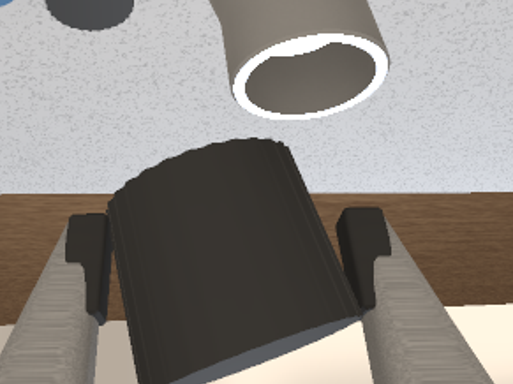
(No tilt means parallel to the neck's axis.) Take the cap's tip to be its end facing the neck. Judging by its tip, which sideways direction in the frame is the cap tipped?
Left

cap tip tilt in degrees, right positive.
-12.1

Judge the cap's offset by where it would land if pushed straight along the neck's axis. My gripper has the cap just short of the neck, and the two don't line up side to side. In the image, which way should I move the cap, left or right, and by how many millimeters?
Right, 23.8 mm

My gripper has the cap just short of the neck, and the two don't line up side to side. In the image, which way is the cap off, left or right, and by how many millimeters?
Left, 23.8 mm

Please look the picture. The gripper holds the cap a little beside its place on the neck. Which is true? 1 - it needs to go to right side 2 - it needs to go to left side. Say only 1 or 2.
1

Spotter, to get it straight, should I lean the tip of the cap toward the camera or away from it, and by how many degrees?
Away from the camera, 4.3°

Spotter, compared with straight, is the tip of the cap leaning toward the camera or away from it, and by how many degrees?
Toward the camera, 4.3°

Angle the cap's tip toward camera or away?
away

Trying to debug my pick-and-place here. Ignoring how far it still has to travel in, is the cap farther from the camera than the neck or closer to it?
Farther

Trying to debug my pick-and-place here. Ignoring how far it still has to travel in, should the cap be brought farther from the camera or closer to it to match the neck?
Closer

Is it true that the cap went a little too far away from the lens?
Yes
